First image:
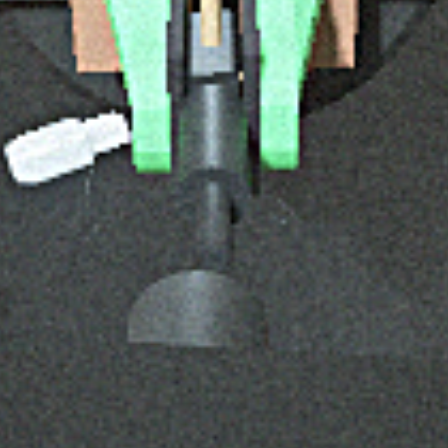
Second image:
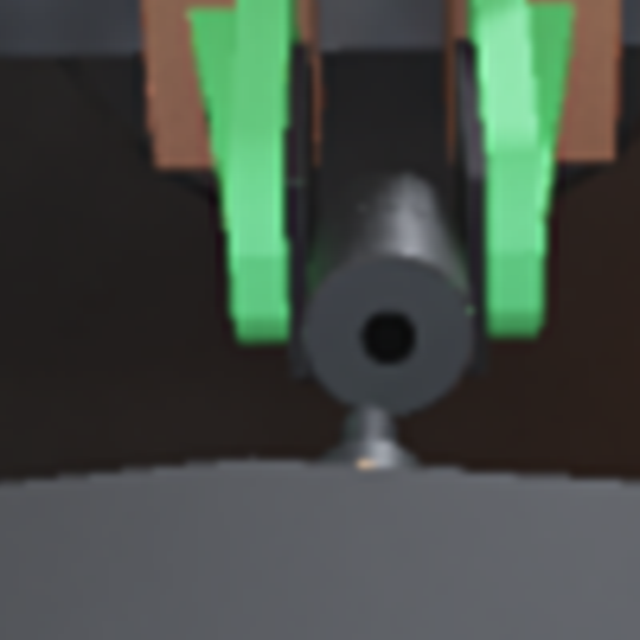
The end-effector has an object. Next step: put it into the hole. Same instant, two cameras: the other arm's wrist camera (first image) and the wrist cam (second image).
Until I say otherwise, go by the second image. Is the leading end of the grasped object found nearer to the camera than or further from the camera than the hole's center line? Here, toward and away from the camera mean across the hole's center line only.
Further
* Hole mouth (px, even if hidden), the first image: (198, 326)
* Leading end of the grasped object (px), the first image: (213, 259)
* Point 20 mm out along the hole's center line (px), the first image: (198, 212)
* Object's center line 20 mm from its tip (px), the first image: (213, 161)
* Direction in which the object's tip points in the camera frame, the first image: [0.01, 0.58, -0.81]
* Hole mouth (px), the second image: (388, 337)
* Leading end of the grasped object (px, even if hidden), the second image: (368, 429)
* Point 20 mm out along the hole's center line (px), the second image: (390, 439)
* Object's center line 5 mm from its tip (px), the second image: (368, 457)
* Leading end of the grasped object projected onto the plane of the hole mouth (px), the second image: (368, 360)
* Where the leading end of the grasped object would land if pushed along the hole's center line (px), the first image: (215, 340)
